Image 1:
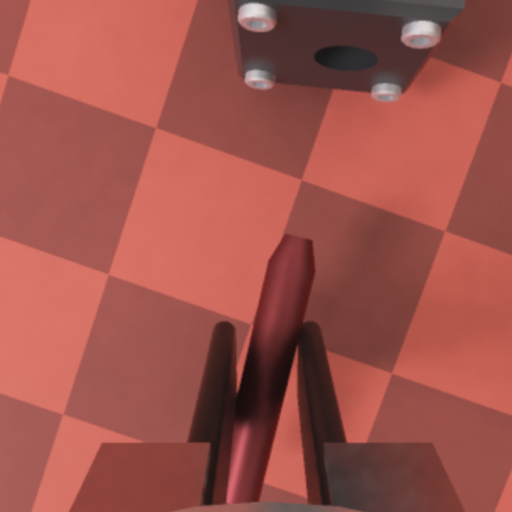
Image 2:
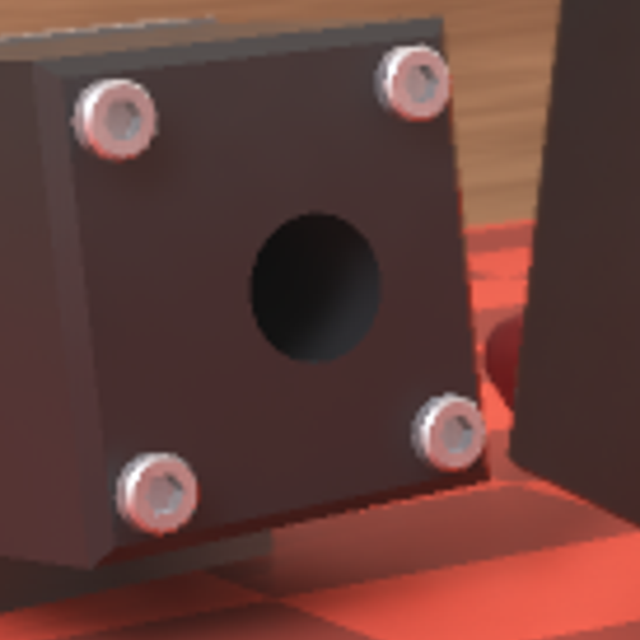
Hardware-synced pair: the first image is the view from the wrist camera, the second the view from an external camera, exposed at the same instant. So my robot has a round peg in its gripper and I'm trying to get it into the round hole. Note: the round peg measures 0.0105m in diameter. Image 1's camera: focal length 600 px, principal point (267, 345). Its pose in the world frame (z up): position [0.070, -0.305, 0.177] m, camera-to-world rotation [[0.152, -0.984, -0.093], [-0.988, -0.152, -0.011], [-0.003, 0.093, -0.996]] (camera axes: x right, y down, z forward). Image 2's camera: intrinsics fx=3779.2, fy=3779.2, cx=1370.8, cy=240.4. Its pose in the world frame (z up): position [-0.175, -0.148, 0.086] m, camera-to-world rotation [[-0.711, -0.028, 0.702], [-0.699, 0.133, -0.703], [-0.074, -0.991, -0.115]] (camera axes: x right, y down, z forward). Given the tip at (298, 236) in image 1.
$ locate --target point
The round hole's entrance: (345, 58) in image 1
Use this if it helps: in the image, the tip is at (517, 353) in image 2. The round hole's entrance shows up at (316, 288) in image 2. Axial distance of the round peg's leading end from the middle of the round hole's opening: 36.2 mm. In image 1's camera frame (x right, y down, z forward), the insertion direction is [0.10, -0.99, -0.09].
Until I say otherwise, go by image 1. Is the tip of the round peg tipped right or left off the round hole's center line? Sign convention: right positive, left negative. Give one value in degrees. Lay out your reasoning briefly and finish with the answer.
Tip at (298, 236)
50 mm back along its center line: (247, 453)
If it were straight, that would be at (275, 463)
The difference has a component of 29.7 px left
At about 4.45 px/mm, that's 29.7 / 4.45 = 6.7 mm
Its rear end leans asin(6.7 / 50) = 8° that way, so its tip points right
=> 8

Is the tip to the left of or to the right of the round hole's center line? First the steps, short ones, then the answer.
Tip at (298, 236), round hole at (345, 58)
Gap along the axis ≈ 36.2 mm
Pushed straight in, it lands at (317, 62)
Its miss has a component of 28.1 px left
Scale that way ≈ 4.88 px/mm
Offset = 28.1 / 4.88 = 5.8 mm
=> Left

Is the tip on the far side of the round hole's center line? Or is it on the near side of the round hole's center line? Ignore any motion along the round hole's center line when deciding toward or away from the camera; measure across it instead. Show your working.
Image 1: tip at (298, 236), round hole at (345, 58)
Image 2: tip at (517, 353), round hole at (316, 288)
Let g be the gap along the axis, d the offset away from image 1's camera, and s the offset to the right in image 1
s ≈ -5.8 mm
In image 1 it looks 34.9 mm out along the axis: 0.94 g + 0.35 d + 0.01 s = 34.9
In image 2 it looks 4.3 mm across the axis (down is positive): 0.97 d - 0.25 s = 4.3
Solving: g = 36.1 mm, d = 2.9 mm
=> Far side

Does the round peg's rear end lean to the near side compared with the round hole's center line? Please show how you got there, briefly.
If it were straight, the round peg would be seen about 85° from end-on
It's seen about 89° from end-on
Its rear end leans 89 - 85 = 4° to the far side, so its tip points to the near side
=> No
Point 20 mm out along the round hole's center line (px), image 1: (334, 159)
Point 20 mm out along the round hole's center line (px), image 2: (452, 295)
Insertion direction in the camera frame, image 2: [-0.75, -0.02, 0.66]
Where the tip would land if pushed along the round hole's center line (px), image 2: (264, 336)

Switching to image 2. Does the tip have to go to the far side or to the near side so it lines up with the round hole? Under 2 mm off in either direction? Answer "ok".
Far side

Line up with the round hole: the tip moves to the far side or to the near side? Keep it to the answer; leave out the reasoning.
Far side

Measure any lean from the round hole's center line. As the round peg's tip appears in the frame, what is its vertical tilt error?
Tip tilted up

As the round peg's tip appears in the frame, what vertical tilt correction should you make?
Tip tilted down
